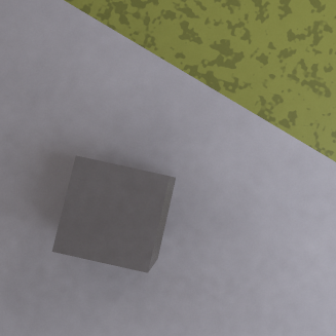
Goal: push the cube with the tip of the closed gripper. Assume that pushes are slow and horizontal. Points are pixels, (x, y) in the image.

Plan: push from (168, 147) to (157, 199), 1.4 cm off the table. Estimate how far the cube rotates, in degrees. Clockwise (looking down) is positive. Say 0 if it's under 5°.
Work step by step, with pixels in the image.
In the image, it goes mostly down.
The center of mass is at (119, 211). Projected to the push's height, it's at (123, 210).
The push's line passes right of the center of mass.
Pushing down, right of the center of mass, turns it clockwise.
Answer: 18
